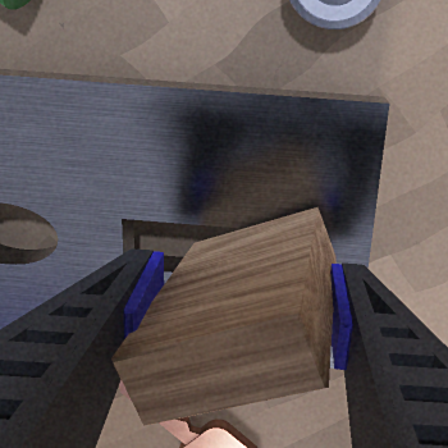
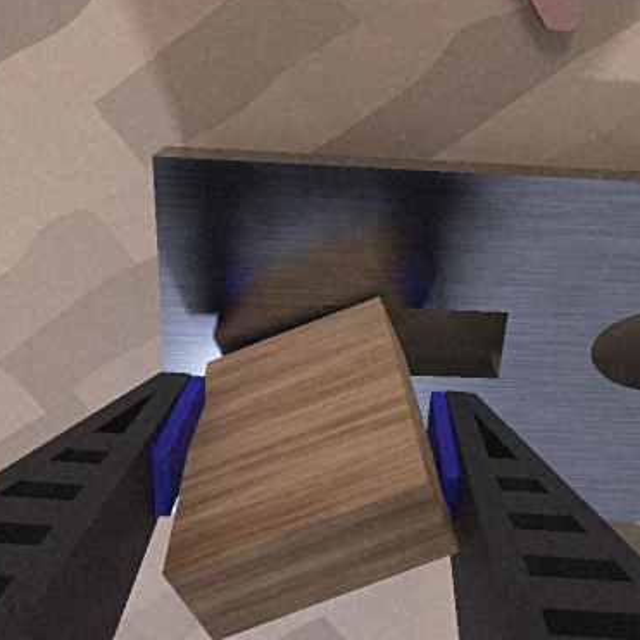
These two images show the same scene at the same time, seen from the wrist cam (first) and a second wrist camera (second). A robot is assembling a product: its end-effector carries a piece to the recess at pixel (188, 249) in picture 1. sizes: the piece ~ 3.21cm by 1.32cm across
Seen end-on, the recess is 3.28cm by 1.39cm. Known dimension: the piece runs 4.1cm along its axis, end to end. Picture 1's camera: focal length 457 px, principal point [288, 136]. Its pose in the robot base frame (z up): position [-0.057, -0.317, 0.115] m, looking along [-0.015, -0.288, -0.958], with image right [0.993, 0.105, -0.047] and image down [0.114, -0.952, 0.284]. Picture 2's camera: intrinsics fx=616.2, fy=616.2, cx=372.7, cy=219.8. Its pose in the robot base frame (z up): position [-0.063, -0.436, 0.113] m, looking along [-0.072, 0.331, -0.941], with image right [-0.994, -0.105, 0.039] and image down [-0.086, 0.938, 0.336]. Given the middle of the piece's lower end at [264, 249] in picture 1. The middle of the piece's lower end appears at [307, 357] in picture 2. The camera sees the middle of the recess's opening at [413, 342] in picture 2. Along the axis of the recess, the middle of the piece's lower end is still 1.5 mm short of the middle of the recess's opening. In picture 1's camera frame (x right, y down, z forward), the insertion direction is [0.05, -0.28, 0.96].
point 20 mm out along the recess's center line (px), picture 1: [163, 299]
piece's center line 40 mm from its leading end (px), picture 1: [218, 368]
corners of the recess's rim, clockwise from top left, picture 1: [121, 218], [255, 229], [252, 279], [123, 268]
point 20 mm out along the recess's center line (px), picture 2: [427, 412]
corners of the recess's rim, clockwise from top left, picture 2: [324, 304], [508, 312], [498, 378], [321, 372]
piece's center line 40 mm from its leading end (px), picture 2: [315, 554]
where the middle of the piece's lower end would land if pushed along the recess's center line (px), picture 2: [308, 352]
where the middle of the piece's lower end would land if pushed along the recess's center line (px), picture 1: [264, 245]

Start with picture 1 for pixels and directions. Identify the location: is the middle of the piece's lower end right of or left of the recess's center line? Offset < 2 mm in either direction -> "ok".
right

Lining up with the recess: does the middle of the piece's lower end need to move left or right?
left

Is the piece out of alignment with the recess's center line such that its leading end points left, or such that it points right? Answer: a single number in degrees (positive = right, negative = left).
5

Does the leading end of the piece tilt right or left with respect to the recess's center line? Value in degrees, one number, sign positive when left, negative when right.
-5

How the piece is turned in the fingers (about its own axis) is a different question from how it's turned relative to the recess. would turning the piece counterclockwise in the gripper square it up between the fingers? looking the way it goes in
no

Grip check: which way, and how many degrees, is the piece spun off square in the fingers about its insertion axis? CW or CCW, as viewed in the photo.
CCW 24°

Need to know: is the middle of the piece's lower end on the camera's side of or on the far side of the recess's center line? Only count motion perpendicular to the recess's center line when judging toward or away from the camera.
camera's side

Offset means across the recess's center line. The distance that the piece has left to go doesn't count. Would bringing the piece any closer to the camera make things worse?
Yes

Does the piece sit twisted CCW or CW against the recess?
It sits twisted 24° CCW.

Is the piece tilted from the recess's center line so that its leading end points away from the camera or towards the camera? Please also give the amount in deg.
away, 1 degree

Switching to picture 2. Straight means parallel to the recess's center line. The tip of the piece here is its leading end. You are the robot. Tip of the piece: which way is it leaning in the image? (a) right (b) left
b

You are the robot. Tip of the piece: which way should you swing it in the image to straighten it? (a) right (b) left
a
